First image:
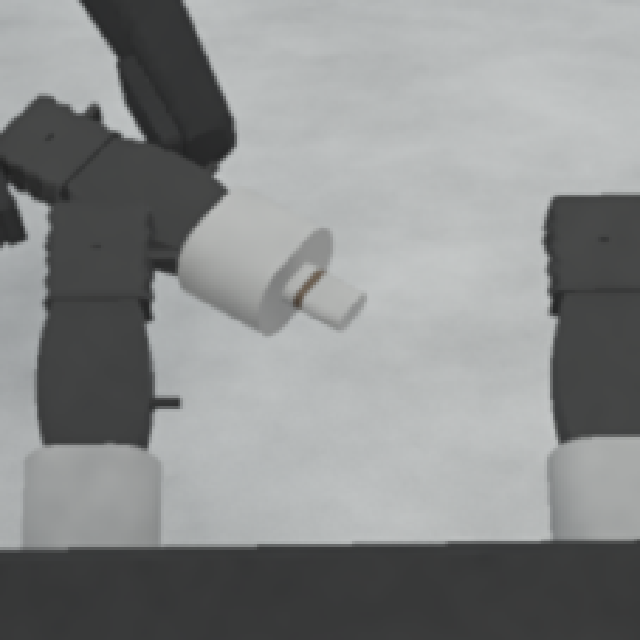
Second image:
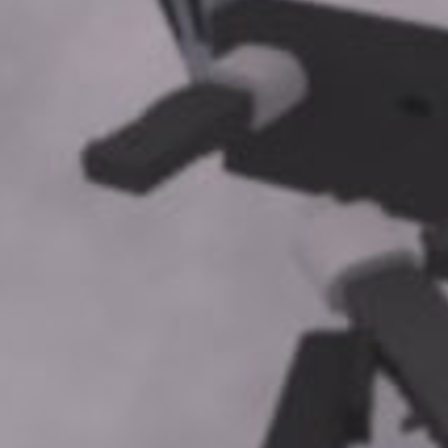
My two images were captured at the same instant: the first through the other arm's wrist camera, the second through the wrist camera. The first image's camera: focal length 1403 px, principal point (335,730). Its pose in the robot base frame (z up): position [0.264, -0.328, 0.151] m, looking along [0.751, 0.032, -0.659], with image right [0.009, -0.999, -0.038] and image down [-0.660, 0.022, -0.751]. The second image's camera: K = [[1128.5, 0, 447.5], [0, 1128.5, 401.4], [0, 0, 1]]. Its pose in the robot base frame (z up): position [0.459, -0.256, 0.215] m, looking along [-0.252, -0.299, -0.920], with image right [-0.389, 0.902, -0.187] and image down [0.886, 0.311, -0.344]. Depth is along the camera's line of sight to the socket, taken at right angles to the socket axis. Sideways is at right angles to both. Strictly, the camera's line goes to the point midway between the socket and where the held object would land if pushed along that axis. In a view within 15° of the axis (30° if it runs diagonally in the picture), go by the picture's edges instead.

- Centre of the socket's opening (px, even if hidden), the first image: (355,561)
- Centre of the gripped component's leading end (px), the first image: (353,312)
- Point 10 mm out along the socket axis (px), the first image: (354,467)
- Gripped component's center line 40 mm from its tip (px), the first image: (63,158)
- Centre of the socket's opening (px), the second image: (414,107)
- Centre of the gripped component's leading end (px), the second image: (316,204)
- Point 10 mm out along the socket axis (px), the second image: (383,132)
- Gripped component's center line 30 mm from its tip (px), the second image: (418,341)
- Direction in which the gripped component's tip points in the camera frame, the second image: [-0.48, -0.65, 0.59]
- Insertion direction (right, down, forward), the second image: [0.43, -0.55, 0.72]
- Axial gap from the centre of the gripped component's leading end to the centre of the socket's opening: 29.1 mm
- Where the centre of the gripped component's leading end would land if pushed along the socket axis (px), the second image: (412,124)
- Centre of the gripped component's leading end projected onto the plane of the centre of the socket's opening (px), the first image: (357,572)

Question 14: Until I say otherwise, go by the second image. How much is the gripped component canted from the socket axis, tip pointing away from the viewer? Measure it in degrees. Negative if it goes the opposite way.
39.6

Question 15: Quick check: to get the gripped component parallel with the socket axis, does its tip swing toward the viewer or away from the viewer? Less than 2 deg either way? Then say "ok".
Toward

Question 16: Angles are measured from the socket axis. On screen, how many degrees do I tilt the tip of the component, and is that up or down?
41.3°, down

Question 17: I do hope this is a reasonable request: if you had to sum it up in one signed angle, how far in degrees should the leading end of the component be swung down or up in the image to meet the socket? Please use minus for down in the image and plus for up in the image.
-41.3°

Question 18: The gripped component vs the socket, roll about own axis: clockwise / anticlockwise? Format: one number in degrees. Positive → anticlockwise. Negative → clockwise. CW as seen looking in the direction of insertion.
1.8

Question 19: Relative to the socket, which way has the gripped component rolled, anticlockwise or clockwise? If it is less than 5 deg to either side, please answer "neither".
neither

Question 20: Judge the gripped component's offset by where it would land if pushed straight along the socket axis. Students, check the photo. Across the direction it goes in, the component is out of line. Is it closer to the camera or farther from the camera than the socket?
Farther
